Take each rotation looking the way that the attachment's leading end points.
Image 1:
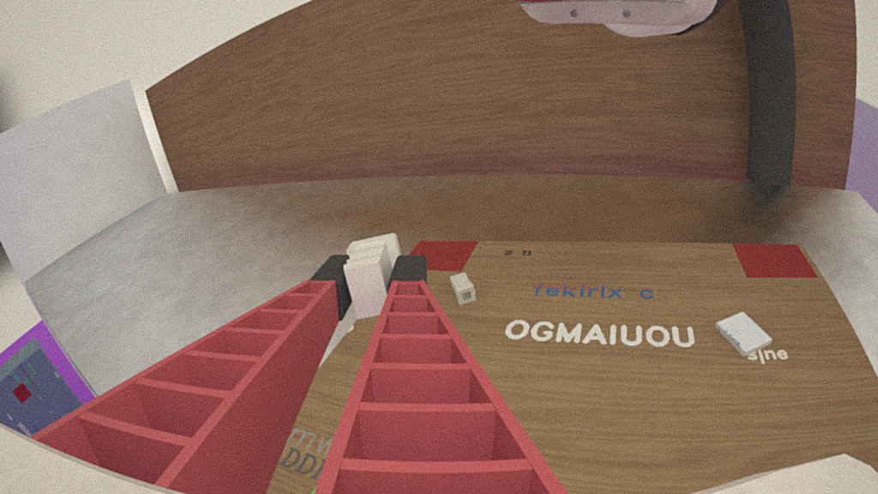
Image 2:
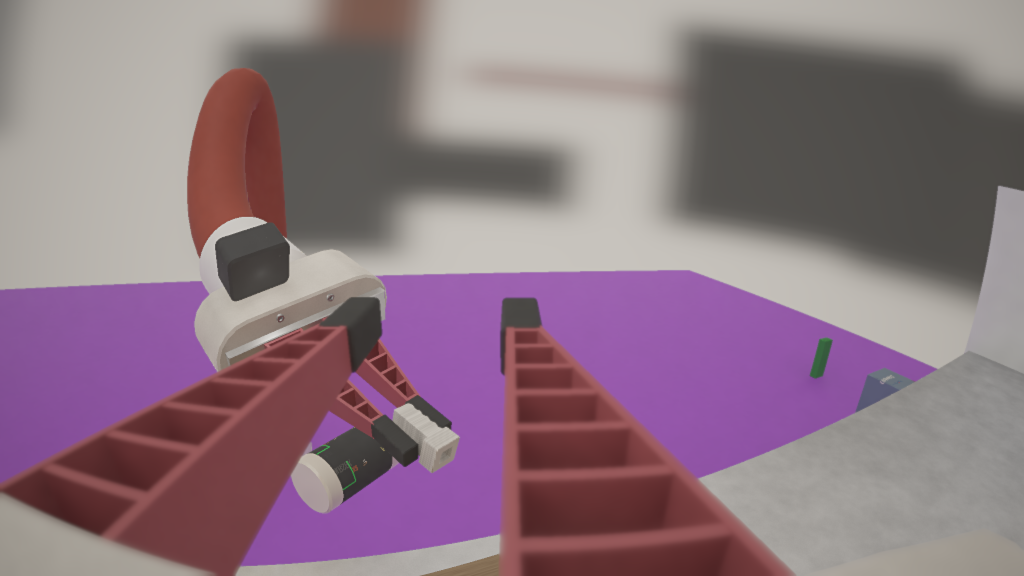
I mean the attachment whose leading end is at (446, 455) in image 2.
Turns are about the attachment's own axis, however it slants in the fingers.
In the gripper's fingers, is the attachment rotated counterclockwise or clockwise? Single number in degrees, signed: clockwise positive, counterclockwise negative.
-12

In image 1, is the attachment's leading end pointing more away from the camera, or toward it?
Away
